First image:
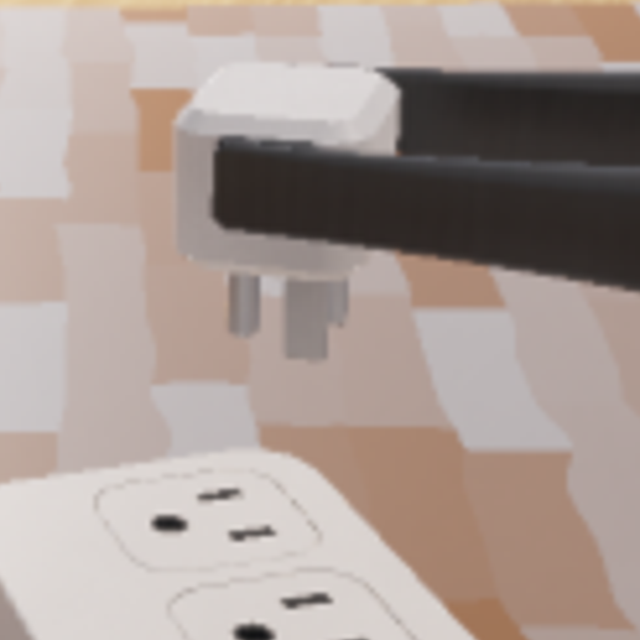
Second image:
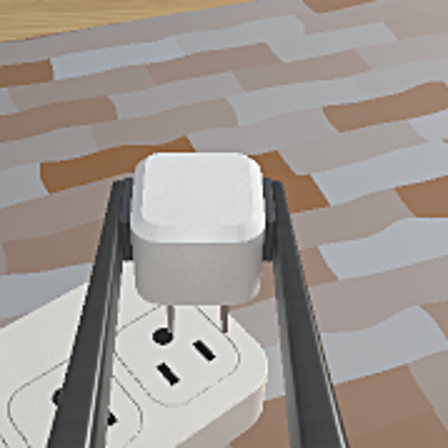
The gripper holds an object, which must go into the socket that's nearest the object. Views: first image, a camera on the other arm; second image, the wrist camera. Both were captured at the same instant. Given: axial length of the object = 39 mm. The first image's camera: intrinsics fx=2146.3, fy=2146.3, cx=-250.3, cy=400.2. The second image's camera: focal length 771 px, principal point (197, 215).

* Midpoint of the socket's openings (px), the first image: (204, 518)
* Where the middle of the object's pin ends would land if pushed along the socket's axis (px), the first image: (269, 511)
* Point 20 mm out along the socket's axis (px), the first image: (210, 406)

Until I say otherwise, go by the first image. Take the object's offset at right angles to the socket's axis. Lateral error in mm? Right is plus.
9.9 mm
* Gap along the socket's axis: 30.6 mm
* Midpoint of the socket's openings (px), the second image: (175, 349)
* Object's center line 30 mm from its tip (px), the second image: (197, 218)
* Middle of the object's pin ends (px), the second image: (197, 307)
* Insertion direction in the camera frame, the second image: [-0.01, 0.71, 0.71]

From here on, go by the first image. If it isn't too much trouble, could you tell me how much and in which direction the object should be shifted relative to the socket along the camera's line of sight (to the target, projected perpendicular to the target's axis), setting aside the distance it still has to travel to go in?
3.7 mm toward the camera

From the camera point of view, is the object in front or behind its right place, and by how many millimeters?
Behind, 3.7 mm
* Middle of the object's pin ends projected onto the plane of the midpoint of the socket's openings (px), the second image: (196, 376)

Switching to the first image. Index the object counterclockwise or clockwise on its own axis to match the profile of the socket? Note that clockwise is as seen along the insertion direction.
Counterclockwise

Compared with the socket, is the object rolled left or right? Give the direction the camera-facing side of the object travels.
Left
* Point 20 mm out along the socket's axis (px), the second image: (174, 305)

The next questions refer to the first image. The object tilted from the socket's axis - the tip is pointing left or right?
Right

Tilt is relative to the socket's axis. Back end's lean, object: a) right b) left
b
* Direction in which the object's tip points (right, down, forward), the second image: [0.00, 0.73, 0.68]
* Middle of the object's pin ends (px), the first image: (281, 337)
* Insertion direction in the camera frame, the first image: [0.05, 0.89, 0.45]
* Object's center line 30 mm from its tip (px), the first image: (286, 151)
